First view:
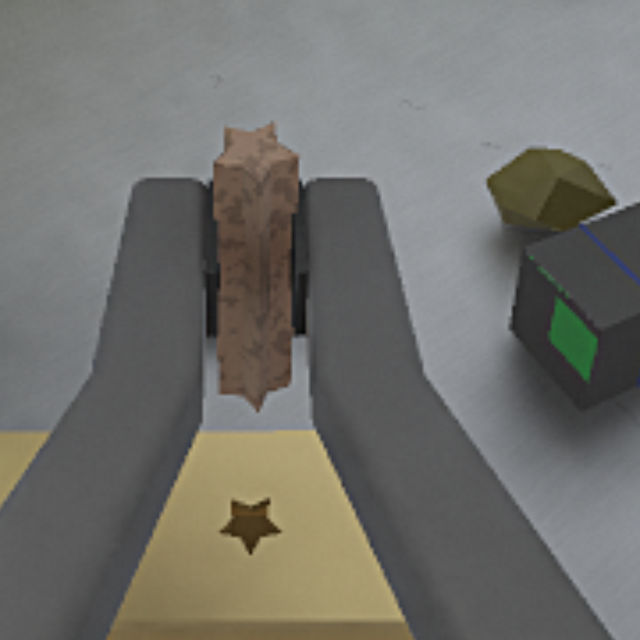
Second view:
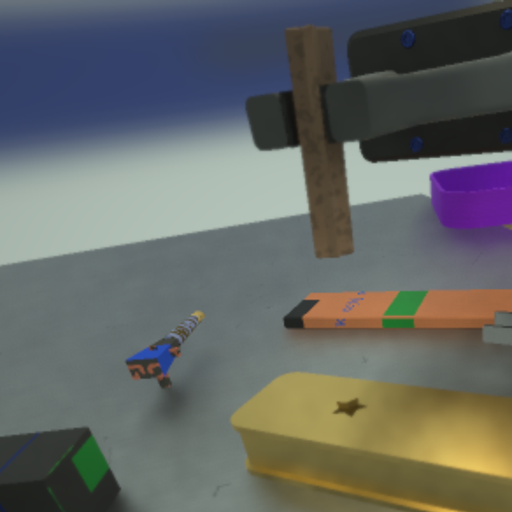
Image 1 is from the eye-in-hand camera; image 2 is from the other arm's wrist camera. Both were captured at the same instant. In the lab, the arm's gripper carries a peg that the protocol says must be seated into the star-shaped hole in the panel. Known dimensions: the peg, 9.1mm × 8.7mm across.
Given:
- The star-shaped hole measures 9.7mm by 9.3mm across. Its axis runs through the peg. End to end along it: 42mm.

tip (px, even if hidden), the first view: [253, 381]
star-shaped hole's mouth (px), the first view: [250, 523]
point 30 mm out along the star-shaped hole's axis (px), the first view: [251, 390]
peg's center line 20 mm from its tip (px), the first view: [253, 281]
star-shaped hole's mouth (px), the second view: [349, 407]
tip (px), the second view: [333, 255]
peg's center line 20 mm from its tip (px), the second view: [322, 158]
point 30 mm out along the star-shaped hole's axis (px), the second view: [329, 298]
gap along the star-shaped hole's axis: 38.3 mm
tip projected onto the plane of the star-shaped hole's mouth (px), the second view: [357, 397]
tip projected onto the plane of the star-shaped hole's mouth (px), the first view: [251, 556]
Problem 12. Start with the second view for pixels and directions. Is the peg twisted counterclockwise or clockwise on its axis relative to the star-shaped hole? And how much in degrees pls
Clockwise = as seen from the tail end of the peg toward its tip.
counterclockwise, 7 deg
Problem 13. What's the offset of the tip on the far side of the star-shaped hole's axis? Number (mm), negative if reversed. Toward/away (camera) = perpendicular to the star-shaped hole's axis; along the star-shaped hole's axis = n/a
4.5
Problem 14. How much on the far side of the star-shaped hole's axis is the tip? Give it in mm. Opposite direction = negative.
4.5
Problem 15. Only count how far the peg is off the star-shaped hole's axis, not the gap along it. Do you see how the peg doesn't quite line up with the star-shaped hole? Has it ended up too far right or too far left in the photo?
It's ended up too far right.
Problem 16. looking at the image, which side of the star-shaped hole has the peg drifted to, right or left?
right
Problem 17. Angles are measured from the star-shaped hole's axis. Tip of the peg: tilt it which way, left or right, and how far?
3° to the right
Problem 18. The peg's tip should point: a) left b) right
b
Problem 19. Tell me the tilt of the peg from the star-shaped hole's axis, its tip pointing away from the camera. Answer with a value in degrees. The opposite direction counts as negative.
-4
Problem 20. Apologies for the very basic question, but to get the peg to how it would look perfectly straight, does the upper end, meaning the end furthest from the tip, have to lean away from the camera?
No
